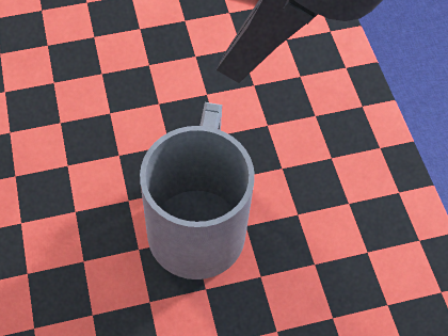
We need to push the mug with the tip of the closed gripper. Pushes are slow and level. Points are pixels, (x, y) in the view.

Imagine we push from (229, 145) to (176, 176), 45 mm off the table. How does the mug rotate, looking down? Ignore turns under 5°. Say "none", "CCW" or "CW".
CCW
